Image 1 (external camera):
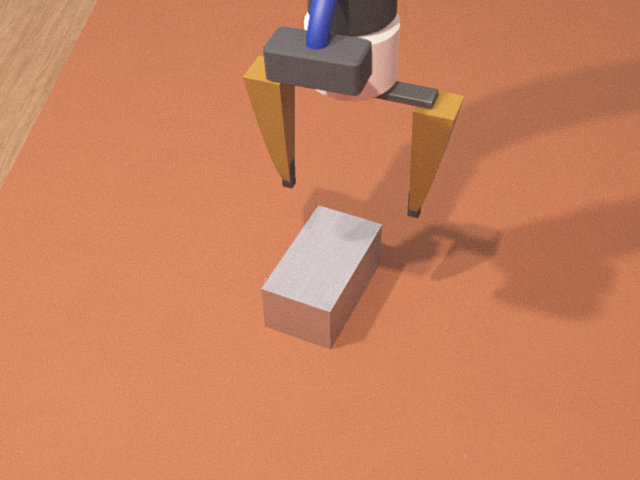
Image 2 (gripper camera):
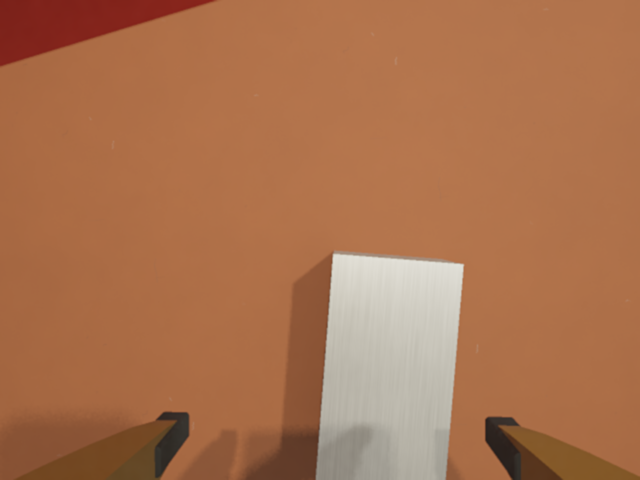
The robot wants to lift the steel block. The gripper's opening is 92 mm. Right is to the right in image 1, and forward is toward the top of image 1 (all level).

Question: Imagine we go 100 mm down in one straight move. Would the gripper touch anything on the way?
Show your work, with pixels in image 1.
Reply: Path of the gripper's tip: (350, 199) to (349, 287)
Height above the table: 123 mm to 23 mm
After 76 mm, a finger hits the steel block at (289, 250).
Answer: Yes
